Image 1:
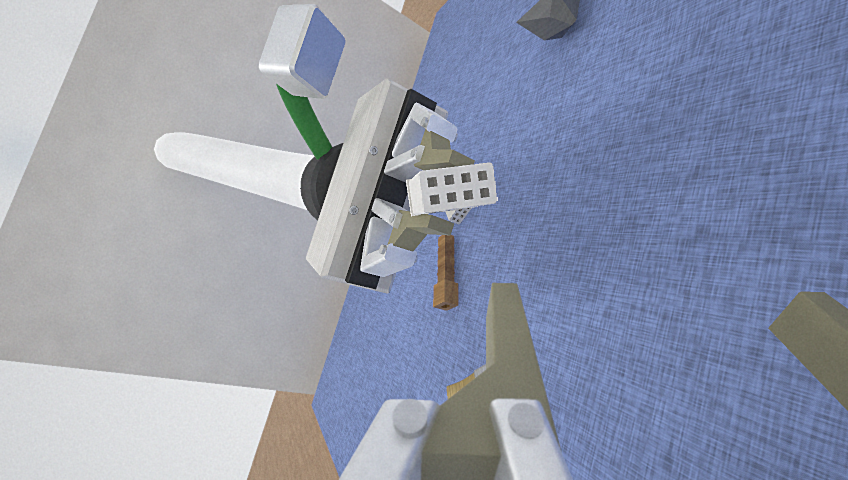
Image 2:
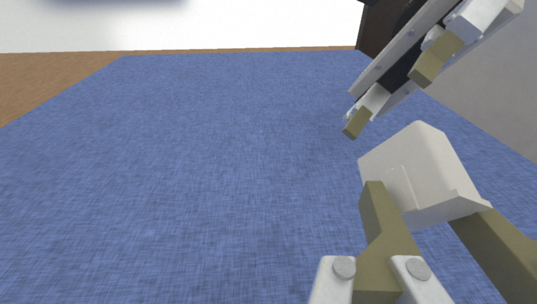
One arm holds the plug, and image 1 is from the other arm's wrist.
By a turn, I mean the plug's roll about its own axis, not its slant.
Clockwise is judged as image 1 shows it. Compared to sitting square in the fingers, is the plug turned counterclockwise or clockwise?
counterclockwise
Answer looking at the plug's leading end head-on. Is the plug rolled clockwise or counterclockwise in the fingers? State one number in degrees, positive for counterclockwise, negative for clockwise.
27
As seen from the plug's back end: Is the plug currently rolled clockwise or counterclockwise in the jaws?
clockwise
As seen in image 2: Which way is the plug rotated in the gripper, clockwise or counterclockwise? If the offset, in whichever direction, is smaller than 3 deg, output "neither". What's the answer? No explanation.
clockwise
